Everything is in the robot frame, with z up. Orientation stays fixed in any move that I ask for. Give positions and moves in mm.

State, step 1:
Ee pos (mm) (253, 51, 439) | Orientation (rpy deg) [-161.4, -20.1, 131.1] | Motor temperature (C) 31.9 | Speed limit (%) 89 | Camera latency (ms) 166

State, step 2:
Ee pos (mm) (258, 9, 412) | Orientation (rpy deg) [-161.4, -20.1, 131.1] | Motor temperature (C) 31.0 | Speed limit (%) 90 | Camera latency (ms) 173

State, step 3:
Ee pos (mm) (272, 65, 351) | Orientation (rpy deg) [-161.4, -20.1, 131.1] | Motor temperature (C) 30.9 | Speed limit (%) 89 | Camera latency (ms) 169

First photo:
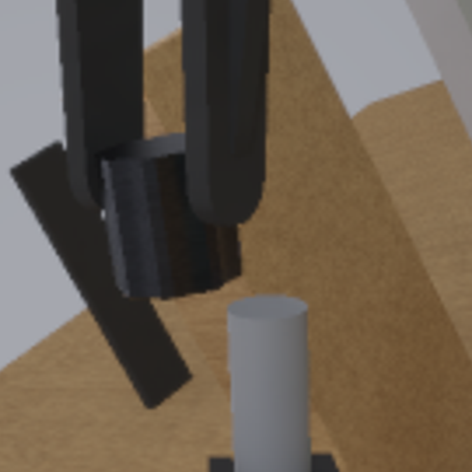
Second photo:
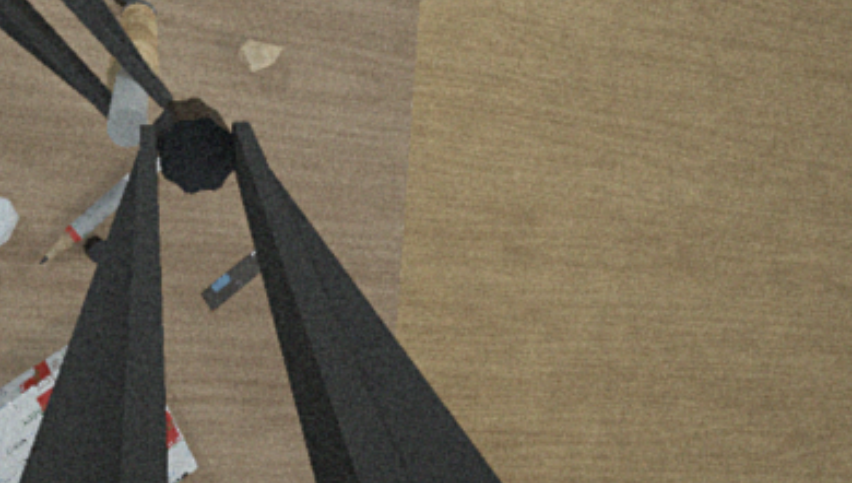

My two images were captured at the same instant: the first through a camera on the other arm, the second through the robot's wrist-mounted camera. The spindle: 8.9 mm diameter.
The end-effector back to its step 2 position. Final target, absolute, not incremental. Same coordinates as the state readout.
(258, 9, 412)
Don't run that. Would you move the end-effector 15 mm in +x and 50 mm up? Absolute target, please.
(287, 65, 401)
